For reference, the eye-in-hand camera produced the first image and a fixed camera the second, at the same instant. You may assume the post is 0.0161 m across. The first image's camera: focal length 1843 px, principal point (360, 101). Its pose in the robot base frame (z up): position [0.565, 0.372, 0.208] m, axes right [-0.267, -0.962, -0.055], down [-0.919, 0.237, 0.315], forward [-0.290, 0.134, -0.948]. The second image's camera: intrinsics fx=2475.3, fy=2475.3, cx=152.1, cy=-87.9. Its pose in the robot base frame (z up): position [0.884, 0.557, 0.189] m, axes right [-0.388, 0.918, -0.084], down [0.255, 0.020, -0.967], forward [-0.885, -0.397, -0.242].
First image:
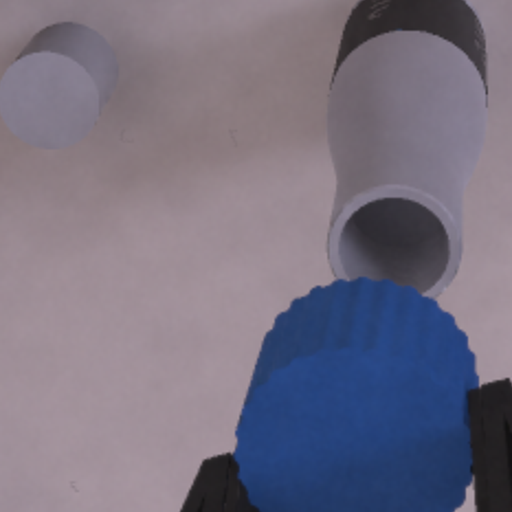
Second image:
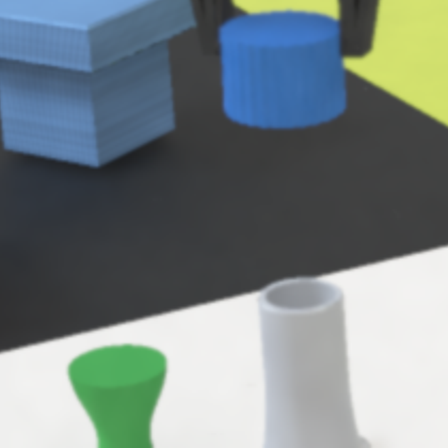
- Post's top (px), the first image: (394, 249)
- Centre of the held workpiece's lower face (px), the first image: (367, 378)
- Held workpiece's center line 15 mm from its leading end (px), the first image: (353, 455)
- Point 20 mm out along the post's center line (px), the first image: (387, 321)
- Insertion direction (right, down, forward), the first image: [0.05, -0.32, 0.95]
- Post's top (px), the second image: (300, 294)
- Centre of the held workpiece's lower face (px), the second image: (285, 107)
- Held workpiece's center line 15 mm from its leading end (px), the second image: (281, 28)
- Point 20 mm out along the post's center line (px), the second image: (292, 193)
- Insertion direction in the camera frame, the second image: [0.08, 0.97, 0.24]
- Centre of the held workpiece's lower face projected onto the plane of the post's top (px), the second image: (299, 300)
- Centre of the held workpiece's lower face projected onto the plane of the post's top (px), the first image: (383, 233)

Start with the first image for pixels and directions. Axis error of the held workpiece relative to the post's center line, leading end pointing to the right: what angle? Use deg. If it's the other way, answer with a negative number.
1.7

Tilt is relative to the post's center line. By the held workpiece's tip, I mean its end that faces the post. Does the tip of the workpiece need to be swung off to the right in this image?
No.

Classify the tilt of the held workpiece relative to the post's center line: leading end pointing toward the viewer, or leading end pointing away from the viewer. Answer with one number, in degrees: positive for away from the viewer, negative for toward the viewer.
-0.7

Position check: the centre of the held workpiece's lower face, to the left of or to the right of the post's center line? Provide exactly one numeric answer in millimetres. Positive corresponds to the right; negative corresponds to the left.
-1.4

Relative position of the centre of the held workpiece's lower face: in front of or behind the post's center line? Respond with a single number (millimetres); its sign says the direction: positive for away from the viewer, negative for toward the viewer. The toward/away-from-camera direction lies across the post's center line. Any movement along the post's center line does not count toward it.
-1.9

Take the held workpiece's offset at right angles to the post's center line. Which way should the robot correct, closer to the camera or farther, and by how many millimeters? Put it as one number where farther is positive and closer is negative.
+1.9 mm

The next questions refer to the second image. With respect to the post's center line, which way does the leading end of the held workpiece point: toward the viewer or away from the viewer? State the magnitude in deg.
Away, 0.6°

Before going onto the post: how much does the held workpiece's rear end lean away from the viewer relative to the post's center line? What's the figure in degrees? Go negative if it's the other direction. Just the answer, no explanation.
-0.6
